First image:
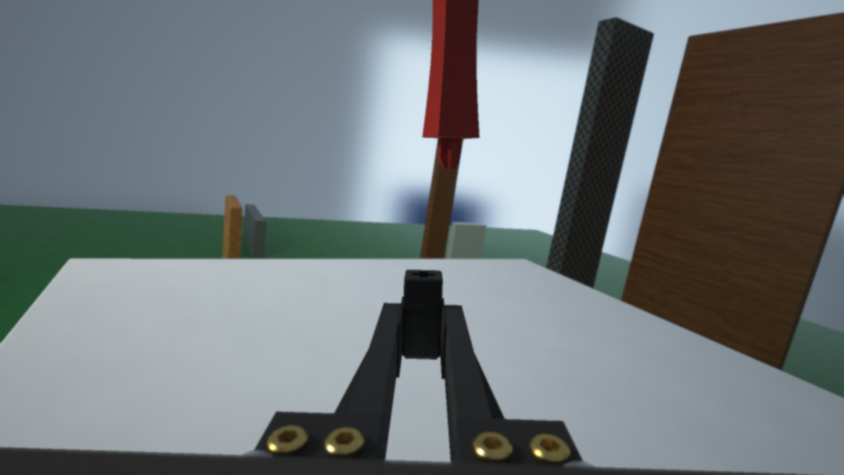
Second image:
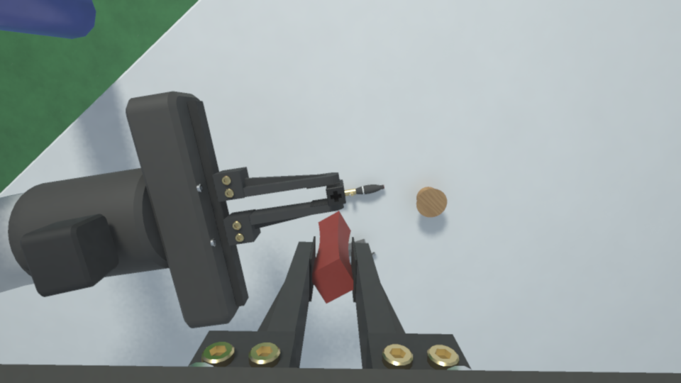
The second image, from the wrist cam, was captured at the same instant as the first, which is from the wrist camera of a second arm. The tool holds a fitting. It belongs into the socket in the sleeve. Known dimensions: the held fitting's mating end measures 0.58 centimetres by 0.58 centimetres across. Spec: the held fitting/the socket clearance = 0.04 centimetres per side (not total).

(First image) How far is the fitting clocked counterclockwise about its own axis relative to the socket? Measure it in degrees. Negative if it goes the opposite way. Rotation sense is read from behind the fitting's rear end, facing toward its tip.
+21

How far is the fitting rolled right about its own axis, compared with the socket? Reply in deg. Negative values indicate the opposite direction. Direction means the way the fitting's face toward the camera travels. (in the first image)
+21

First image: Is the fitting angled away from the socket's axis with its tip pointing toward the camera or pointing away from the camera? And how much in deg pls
0°

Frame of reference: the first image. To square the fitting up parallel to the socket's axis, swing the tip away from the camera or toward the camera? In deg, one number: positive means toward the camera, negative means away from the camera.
0

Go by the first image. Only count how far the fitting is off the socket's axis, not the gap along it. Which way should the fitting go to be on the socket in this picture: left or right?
left

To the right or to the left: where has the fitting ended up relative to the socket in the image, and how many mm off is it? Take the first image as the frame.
To the right, 6 mm

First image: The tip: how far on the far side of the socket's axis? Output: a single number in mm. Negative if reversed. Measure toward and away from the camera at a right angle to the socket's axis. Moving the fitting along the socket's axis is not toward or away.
-1

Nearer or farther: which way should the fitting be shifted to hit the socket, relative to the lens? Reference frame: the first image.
Farther

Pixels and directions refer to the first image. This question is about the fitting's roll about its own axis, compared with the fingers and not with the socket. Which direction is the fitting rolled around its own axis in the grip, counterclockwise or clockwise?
counterclockwise
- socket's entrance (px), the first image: (423, 274)
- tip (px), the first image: (448, 168)
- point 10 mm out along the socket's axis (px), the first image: (424, 239)
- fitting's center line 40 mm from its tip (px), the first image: (455, 7)
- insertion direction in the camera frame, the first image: [-0.03, 0.98, 0.18]
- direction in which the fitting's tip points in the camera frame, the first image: [-0.03, 0.98, 0.18]
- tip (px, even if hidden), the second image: (334, 221)
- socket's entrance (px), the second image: (335, 196)
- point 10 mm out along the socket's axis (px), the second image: (335, 200)
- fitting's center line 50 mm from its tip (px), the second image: (333, 262)
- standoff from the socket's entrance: 30 mm
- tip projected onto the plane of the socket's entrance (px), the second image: (335, 206)
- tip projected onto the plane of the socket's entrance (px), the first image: (444, 276)
